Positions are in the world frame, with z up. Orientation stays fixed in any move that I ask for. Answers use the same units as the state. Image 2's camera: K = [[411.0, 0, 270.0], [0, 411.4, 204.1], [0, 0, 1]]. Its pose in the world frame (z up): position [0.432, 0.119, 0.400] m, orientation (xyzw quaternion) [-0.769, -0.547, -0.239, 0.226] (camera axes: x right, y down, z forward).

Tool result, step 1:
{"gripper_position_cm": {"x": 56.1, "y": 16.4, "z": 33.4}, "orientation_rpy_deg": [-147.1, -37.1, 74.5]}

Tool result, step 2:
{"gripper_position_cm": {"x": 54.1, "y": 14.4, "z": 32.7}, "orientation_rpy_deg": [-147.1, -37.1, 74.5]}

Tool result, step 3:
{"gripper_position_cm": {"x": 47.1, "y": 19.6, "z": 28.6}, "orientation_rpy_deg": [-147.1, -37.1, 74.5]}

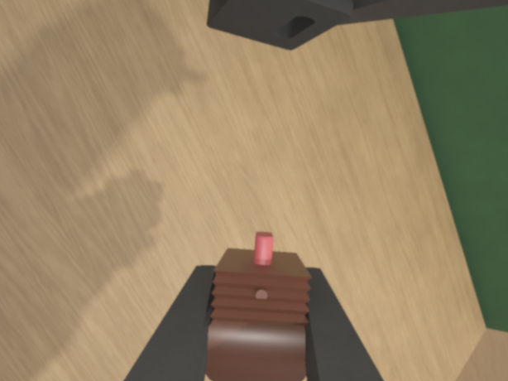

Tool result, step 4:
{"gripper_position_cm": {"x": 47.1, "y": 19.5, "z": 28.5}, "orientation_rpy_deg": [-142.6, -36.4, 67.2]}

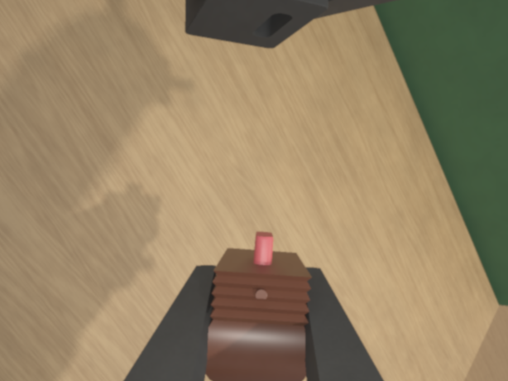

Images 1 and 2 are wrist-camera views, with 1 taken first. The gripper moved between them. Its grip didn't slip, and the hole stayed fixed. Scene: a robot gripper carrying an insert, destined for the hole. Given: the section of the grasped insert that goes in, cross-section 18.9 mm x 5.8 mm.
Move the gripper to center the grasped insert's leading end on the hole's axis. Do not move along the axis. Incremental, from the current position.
{"x": 0.0, "y": -0.5, "z": 0.8}
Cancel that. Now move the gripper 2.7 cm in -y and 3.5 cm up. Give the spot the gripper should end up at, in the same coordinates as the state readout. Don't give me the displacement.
{"x": 47.1, "y": 16.8, "z": 32.0}
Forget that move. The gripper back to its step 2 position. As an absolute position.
{"x": 54.1, "y": 14.4, "z": 32.7}
